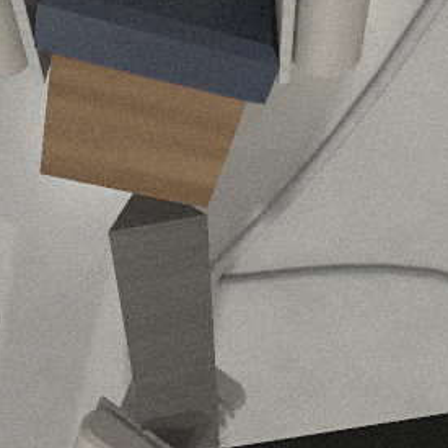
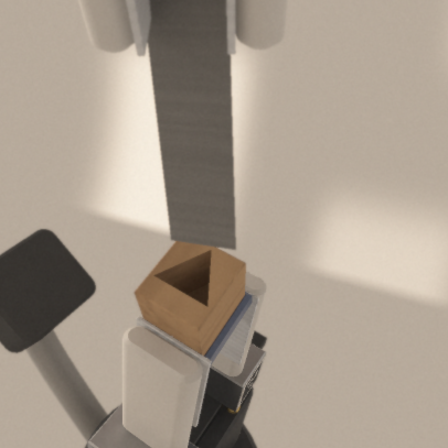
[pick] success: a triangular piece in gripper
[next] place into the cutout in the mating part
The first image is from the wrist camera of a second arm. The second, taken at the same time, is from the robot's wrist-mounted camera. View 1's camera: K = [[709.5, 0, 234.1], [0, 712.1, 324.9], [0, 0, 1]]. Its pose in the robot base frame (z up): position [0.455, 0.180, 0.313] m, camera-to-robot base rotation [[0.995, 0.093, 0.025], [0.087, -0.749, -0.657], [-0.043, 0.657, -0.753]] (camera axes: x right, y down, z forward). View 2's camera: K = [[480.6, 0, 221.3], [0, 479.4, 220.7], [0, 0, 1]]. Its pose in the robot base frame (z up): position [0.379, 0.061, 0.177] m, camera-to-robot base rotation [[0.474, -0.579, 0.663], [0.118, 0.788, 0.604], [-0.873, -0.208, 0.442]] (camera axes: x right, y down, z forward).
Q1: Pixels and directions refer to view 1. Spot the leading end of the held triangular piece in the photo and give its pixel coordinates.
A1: [152, 207]
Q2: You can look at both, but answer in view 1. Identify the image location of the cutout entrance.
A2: [131, 143]
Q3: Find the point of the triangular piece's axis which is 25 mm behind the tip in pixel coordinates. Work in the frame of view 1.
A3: [167, 332]
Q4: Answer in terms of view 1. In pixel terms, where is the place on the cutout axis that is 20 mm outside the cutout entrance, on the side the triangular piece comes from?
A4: [108, 243]
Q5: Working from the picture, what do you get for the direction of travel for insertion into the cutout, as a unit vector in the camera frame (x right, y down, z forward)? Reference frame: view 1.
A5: [0.28, -0.55, -0.79]
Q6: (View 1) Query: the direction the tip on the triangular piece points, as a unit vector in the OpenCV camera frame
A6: [-0.02, -0.73, -0.68]
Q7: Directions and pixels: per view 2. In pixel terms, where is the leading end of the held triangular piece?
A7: [209, 234]
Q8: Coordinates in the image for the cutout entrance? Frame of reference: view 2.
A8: [190, 276]
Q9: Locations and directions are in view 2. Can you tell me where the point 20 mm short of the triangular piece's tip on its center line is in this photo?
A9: [203, 147]
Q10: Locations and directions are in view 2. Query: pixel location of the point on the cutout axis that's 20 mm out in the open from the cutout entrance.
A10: [183, 227]
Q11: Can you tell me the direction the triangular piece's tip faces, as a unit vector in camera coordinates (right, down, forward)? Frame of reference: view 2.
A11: [0.04, 0.84, 0.55]
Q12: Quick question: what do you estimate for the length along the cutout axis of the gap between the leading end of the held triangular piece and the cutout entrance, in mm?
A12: 12.9 mm
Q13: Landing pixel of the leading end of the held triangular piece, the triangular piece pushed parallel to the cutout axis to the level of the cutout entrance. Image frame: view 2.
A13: [211, 264]
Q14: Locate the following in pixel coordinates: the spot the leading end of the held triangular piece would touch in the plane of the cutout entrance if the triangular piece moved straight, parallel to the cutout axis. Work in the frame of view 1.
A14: [171, 140]
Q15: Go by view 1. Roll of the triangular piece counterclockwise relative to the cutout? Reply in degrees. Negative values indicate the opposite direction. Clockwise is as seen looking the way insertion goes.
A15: 16
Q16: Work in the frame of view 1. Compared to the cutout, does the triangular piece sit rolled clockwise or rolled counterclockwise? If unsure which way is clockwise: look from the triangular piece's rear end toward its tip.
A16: Counterclockwise
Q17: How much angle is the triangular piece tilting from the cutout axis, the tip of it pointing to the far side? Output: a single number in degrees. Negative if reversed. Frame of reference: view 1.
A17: 11
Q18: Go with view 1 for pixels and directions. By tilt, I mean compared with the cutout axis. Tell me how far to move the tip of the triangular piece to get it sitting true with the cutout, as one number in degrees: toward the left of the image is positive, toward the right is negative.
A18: -18°
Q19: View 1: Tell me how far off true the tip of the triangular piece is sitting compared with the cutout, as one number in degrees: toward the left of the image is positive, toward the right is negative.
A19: 18°
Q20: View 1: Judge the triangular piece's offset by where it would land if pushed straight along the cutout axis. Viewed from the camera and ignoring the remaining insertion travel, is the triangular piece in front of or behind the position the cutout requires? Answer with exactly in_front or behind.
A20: behind
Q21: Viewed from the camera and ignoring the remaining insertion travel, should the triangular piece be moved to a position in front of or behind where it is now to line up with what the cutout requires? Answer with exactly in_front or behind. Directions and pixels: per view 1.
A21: in_front
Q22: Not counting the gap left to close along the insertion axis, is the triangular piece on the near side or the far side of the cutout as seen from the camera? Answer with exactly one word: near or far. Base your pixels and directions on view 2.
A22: far
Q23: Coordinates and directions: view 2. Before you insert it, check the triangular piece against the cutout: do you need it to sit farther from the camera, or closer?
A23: Closer
